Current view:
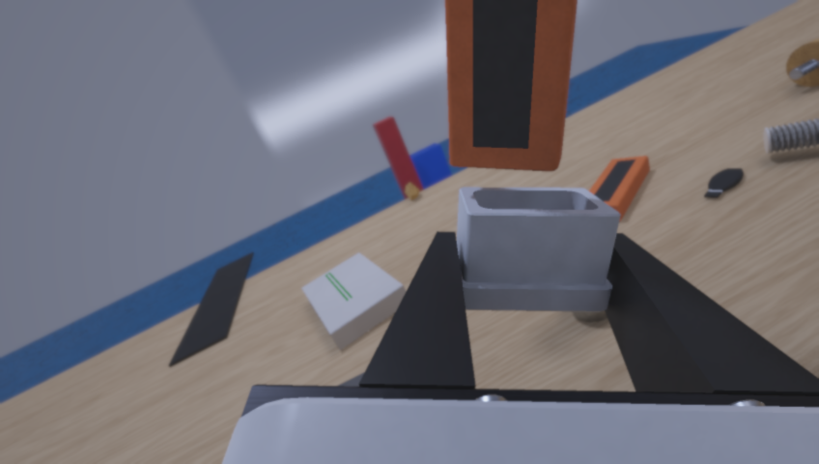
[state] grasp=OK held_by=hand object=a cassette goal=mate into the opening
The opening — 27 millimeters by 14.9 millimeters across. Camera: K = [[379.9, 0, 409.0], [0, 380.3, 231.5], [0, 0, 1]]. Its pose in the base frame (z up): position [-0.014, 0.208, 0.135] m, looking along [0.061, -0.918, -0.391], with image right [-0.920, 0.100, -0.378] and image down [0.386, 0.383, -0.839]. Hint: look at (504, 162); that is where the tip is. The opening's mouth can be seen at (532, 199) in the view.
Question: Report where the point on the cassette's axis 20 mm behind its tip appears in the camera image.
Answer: (508, 71)
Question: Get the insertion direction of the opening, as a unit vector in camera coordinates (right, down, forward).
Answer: [0.00, 0.92, 0.39]
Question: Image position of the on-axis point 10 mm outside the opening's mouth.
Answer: (537, 157)
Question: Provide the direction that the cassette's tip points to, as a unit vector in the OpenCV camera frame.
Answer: [0.07, 0.90, 0.44]
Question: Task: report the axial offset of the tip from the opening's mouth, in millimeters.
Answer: 8
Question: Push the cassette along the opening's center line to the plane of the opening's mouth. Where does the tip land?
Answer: (501, 194)
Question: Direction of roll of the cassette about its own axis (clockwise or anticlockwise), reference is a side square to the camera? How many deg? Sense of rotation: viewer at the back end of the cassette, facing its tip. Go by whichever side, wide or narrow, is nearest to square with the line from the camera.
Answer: 11 deg clockwise
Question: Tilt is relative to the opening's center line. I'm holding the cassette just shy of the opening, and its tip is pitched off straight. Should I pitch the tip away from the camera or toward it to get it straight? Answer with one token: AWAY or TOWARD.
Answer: TOWARD
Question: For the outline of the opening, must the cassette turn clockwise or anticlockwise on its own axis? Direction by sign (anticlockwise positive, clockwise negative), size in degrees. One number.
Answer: 23
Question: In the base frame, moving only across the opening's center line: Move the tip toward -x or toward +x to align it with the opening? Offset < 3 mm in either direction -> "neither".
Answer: -x
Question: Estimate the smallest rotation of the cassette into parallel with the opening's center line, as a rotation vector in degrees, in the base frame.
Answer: [3, -5, 1]
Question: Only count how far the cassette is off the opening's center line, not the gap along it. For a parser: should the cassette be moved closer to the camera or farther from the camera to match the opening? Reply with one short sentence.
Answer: It should be moved closer to the camera.
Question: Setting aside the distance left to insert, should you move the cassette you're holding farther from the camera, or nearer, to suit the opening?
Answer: Nearer
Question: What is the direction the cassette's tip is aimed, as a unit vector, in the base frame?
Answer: [0.30, -0.05, -0.95]
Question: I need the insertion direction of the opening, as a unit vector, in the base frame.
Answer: [0.38, 0.00, -0.93]
